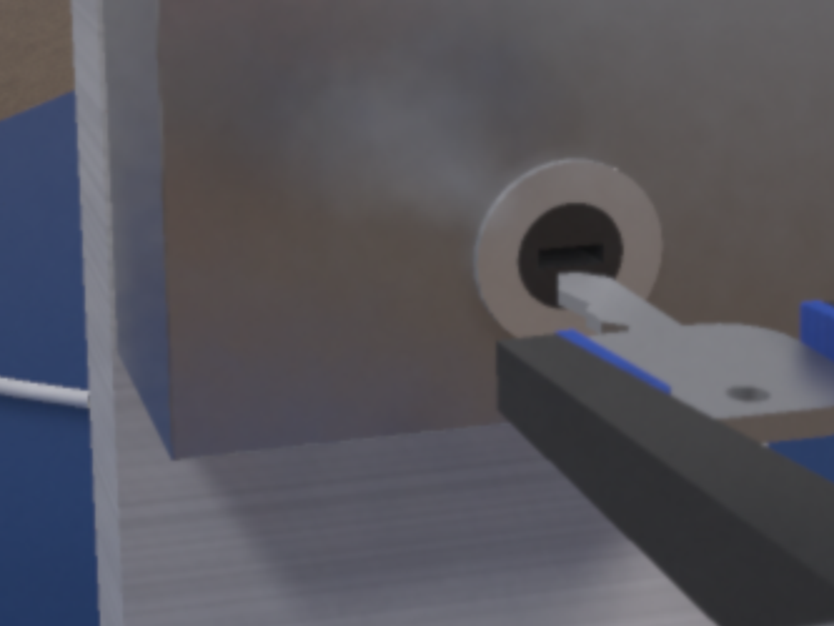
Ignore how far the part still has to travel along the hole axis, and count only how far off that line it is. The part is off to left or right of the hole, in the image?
Left
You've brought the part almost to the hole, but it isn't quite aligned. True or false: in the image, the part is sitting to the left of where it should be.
True
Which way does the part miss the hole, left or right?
left
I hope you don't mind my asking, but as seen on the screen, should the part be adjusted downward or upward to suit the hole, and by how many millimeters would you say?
Downward, 1.2 mm
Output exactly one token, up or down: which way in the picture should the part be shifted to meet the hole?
down
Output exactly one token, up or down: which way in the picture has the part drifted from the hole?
up
